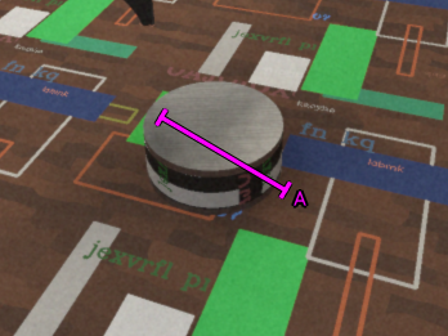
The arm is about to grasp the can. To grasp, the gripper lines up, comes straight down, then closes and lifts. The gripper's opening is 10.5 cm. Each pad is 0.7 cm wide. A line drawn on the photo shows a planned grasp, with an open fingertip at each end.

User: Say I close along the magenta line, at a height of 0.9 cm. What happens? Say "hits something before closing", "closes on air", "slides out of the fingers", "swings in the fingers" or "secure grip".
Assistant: secure grip
